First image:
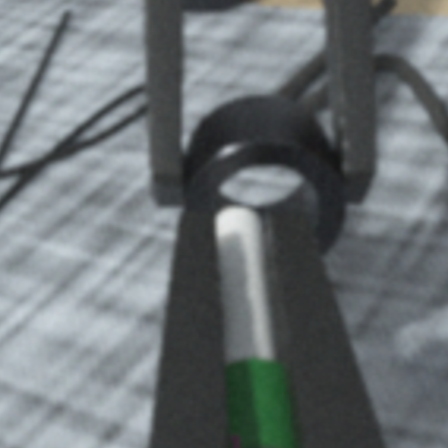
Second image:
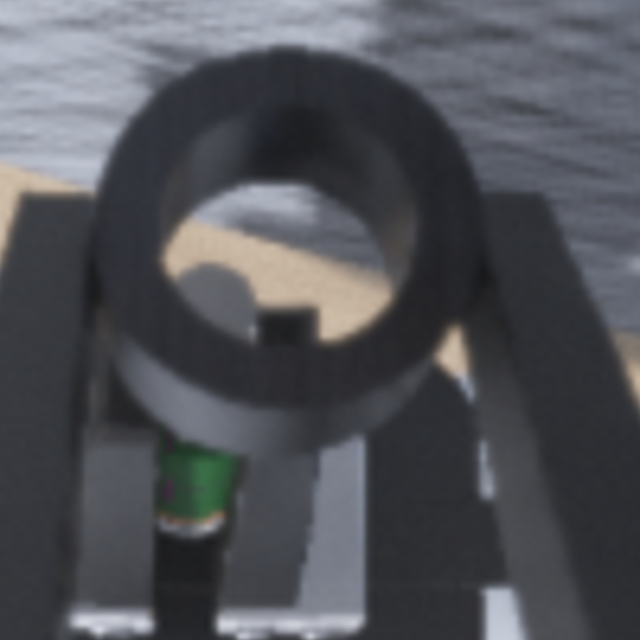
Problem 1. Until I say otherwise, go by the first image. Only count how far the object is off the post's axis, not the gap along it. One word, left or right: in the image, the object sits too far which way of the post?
right
